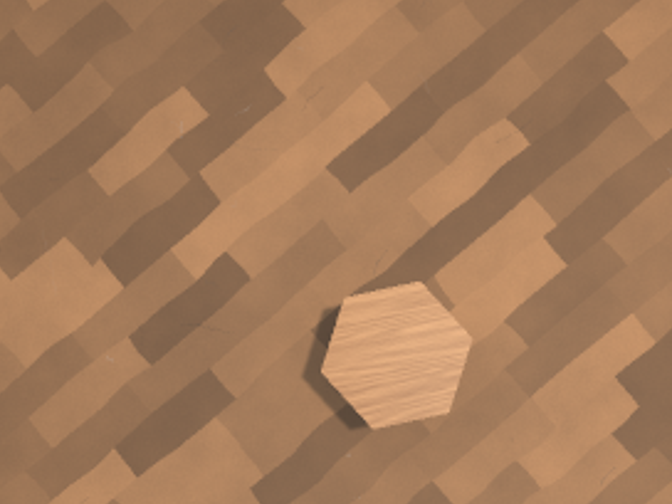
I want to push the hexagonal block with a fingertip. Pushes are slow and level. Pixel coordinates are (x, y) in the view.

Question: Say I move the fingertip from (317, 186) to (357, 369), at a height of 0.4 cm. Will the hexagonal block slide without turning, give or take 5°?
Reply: No.
